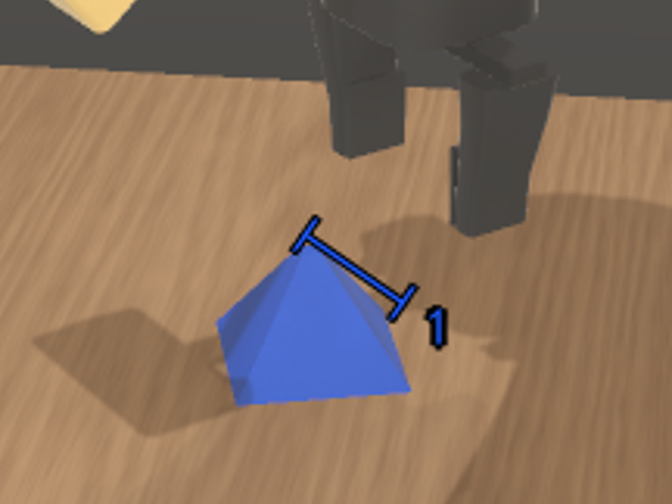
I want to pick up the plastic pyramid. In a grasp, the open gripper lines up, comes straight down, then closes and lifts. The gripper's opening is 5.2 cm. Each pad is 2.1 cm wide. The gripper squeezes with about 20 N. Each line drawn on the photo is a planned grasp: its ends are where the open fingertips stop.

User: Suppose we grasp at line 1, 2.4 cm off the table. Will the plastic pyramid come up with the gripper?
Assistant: No
